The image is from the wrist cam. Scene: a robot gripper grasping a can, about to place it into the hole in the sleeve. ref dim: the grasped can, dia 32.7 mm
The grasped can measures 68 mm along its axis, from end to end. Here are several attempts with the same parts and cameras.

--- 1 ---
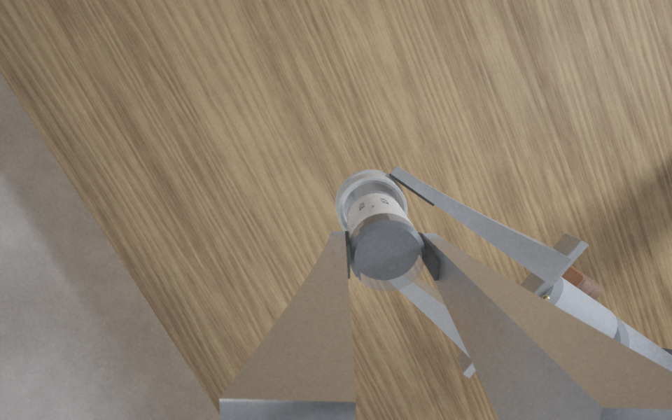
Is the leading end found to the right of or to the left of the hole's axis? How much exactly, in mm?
0.0 mm

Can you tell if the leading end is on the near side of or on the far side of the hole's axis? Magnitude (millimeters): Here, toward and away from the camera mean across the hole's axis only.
0.0 mm

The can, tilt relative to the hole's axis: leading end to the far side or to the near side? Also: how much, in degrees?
0.0°

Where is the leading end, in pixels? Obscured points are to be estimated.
[373, 216]

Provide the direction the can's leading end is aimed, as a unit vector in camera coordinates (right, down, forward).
[0.01, -0.24, 0.97]

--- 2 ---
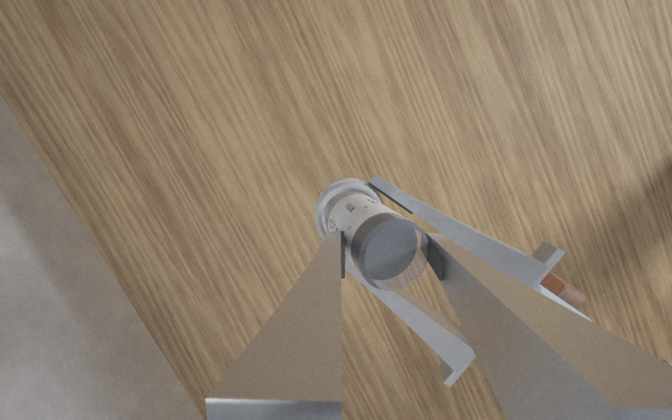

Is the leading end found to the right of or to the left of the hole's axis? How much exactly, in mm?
left, 0.1 mm

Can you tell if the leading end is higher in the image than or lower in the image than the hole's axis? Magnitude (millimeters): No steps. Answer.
higher, 4.4 mm

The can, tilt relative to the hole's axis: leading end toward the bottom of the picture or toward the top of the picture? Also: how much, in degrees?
up, 1.1°

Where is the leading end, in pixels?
[351, 217]

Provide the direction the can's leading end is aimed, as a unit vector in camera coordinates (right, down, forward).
[-0.25, -0.23, 0.94]

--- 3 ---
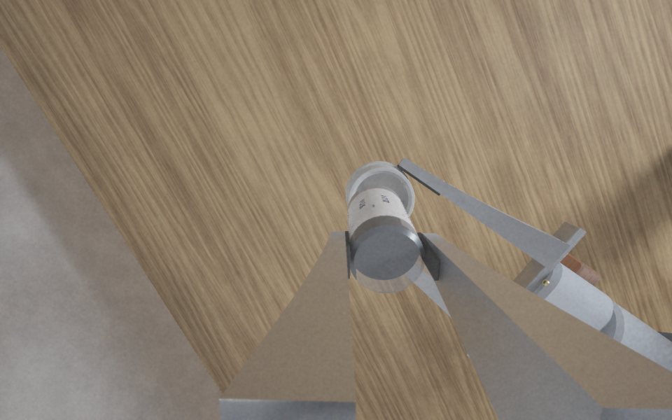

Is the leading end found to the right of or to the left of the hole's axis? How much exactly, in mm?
left, 7.0 mm

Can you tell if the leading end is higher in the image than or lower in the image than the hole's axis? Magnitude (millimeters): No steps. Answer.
higher, 0.3 mm

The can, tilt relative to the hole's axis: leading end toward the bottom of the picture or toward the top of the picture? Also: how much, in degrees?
up, 4.6°

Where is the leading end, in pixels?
[374, 209]

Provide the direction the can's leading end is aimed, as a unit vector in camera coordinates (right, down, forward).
[0.02, -0.33, 0.94]

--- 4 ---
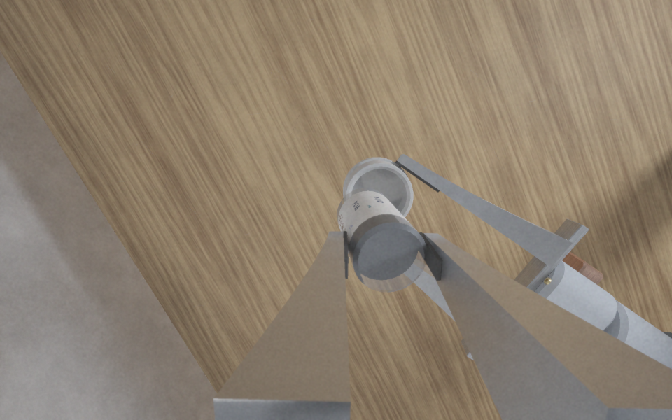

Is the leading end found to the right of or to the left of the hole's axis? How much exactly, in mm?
left, 11.6 mm

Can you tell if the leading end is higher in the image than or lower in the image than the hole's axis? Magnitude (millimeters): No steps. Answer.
lower, 5.5 mm

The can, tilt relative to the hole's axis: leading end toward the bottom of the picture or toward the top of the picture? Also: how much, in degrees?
up, 2.4°

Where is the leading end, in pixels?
[363, 213]

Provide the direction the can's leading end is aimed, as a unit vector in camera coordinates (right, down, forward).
[-0.10, -0.28, 0.95]
